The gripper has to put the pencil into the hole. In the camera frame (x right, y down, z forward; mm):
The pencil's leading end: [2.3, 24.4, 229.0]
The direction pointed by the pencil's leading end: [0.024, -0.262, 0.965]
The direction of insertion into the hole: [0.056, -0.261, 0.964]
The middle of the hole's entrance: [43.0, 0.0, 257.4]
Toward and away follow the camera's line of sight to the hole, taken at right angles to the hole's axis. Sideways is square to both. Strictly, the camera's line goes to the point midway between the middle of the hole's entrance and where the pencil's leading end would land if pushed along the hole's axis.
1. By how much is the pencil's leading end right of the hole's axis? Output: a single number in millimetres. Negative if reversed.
-41

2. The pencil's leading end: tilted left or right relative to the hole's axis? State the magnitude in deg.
1.8 deg left

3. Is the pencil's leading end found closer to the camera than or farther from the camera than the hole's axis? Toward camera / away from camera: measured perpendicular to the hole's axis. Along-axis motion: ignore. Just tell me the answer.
Farther
